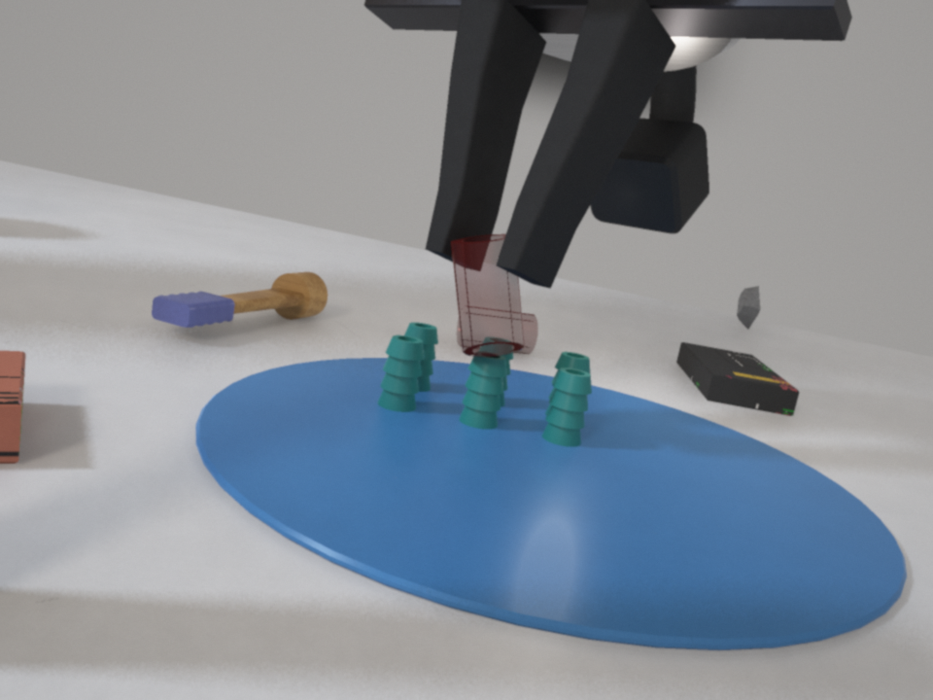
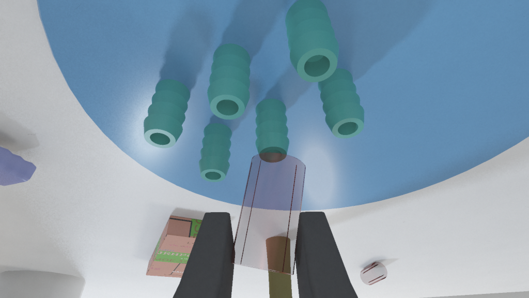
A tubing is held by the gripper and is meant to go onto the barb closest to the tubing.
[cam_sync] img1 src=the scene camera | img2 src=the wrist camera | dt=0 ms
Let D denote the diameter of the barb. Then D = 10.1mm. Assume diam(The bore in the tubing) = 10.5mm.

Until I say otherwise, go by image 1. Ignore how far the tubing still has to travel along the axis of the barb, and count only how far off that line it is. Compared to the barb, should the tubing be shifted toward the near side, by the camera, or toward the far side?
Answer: Toward the far side, 2.1 mm.

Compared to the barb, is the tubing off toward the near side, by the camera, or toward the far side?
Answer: Toward the near side, 2.1 mm.

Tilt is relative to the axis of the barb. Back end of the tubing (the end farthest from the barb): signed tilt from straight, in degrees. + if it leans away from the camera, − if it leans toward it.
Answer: -3°

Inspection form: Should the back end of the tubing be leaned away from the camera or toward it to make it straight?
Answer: The back end should be leaned 3° away from the camera.

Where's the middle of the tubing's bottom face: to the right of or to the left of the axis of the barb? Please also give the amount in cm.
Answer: right, 0.04 cm

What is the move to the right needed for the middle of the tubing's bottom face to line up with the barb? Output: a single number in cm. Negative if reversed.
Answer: -0.04

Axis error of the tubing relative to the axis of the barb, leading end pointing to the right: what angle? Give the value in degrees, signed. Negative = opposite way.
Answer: 15

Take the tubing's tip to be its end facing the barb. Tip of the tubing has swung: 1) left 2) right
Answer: 2
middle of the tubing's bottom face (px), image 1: (493, 349)
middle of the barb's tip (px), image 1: (490, 355)
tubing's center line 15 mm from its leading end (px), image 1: (487, 290)
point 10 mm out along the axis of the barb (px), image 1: (497, 317)
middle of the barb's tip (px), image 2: (272, 154)
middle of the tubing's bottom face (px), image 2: (278, 164)
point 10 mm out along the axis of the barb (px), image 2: (274, 185)
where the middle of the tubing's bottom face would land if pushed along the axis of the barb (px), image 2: (278, 157)
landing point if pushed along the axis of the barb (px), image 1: (491, 357)

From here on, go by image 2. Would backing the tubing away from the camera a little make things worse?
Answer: Yes

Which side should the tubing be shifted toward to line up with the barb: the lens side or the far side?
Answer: the lens side
